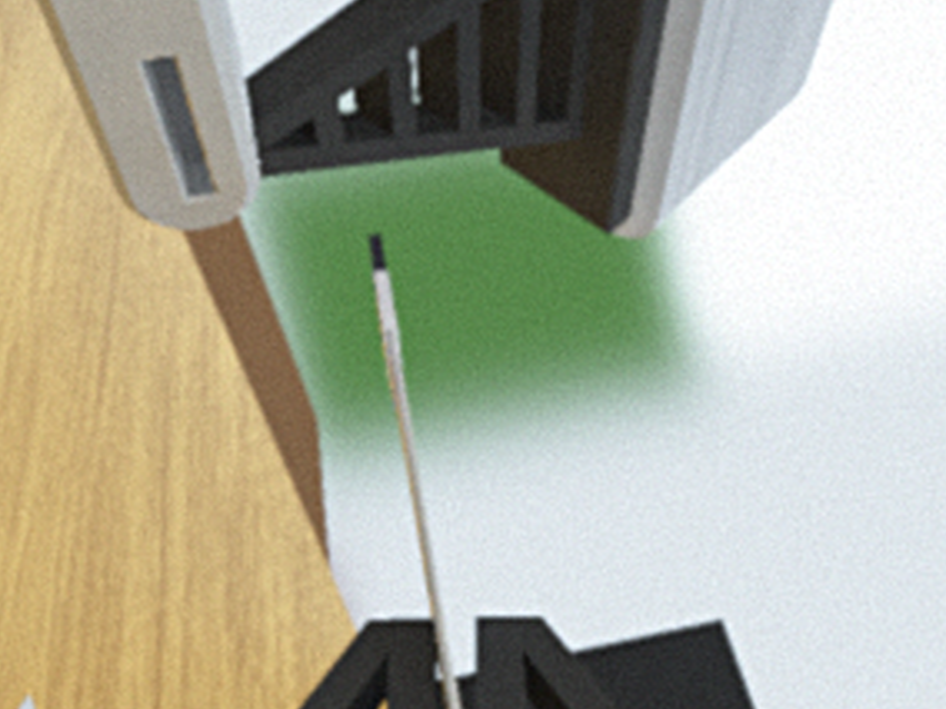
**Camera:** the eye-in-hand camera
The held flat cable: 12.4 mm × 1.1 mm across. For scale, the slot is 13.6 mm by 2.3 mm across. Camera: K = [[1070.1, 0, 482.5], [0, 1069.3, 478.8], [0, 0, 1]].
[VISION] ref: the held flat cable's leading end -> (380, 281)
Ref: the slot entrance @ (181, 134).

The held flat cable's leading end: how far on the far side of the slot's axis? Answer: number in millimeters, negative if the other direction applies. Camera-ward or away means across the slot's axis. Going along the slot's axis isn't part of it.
15.5
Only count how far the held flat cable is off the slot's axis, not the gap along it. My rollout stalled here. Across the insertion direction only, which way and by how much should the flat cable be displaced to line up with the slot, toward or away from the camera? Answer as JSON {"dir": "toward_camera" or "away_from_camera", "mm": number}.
{"dir": "toward_camera", "mm": 15.5}
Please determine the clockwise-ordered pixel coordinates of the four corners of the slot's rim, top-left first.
(141, 63), (173, 58), (215, 195), (187, 200)
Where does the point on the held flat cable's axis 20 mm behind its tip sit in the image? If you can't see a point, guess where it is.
(413, 476)
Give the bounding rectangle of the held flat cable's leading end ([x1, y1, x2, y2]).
[367, 233, 391, 324]
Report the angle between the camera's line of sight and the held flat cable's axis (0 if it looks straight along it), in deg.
51
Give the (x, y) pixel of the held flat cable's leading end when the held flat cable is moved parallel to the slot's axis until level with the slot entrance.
(372, 246)
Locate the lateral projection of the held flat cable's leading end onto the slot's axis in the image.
(186, 174)
